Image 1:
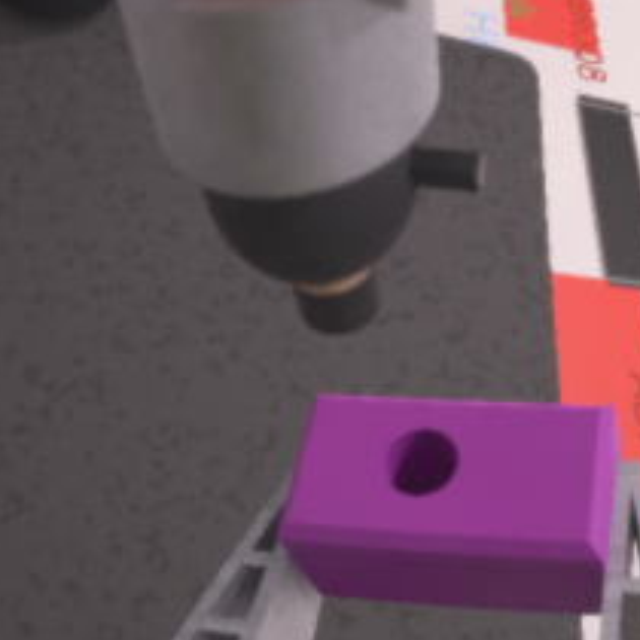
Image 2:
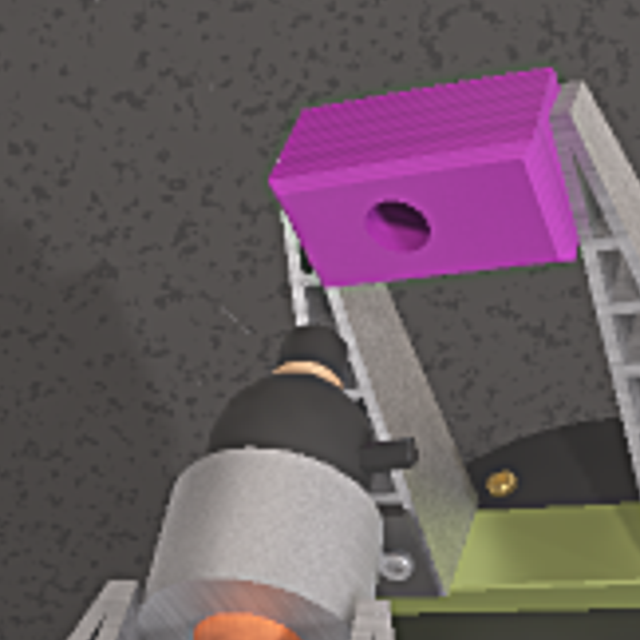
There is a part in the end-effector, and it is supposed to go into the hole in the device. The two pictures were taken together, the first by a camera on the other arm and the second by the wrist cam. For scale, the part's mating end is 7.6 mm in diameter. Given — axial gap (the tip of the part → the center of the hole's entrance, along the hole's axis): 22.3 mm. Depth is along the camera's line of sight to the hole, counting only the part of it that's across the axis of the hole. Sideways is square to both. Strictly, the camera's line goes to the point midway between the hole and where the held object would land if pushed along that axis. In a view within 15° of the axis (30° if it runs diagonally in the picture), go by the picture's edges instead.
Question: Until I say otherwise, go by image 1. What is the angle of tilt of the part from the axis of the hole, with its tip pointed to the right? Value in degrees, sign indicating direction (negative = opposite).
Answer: -5.8
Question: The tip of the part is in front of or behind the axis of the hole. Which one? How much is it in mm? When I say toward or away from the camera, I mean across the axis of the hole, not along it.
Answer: 4 mm behind
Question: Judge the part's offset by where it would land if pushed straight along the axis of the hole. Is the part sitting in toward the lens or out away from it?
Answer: out
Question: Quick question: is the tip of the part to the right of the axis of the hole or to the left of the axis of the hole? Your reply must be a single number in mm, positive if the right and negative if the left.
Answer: -1
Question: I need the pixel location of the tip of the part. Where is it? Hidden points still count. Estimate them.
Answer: [340, 302]
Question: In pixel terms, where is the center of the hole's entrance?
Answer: [420, 461]
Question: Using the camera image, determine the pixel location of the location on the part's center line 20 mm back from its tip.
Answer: [302, 128]
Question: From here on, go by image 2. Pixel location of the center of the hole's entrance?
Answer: [397, 227]
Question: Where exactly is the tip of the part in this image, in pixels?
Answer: [316, 348]
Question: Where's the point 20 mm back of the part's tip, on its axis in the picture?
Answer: [282, 493]
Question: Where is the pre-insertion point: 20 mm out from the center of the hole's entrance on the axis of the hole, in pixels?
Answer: [354, 347]
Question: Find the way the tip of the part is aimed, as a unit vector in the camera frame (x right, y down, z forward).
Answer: [0.03, -0.71, 0.70]
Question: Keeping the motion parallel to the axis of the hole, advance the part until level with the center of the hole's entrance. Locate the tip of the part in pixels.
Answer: [367, 213]
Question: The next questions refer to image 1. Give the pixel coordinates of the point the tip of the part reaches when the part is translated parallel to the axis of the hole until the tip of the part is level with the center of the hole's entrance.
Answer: [398, 439]
